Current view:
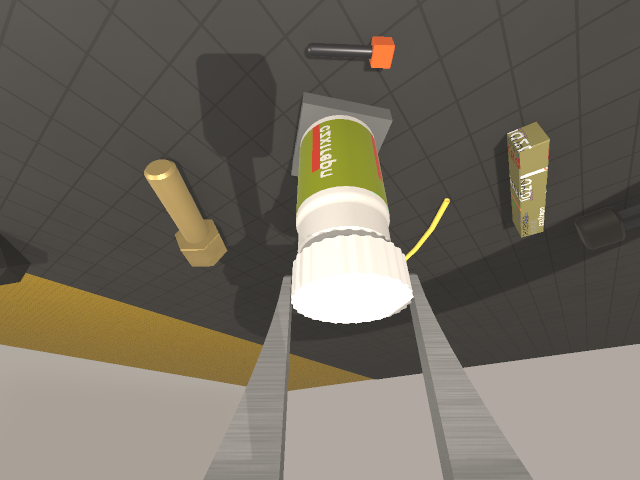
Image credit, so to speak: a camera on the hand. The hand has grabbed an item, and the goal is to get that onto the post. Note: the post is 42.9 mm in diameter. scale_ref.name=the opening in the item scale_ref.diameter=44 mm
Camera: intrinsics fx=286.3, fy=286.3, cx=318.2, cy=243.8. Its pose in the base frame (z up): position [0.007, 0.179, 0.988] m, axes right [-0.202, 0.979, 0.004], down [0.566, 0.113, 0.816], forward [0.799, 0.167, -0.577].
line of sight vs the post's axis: 57 degrees
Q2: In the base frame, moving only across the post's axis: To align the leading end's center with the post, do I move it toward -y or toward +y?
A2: -y
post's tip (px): (344, 257)
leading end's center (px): (348, 268)
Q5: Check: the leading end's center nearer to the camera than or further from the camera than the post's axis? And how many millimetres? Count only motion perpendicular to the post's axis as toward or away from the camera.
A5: 0.3 mm nearer
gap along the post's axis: 6.1 mm
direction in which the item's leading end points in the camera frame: [0.00, -0.82, 0.58]
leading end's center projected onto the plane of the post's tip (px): (347, 256)
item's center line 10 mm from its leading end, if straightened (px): (350, 288)
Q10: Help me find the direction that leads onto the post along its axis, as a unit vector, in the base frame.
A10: [0.00, 0.00, -1.00]
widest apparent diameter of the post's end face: 91 px
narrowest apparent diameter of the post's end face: 49 px
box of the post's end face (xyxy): [299, 229, 390, 278]
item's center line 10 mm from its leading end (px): (350, 288)
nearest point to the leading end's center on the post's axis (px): (345, 268)
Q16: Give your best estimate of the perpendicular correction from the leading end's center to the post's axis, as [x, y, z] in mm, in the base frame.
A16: [0.7, -1.3, 0.0]
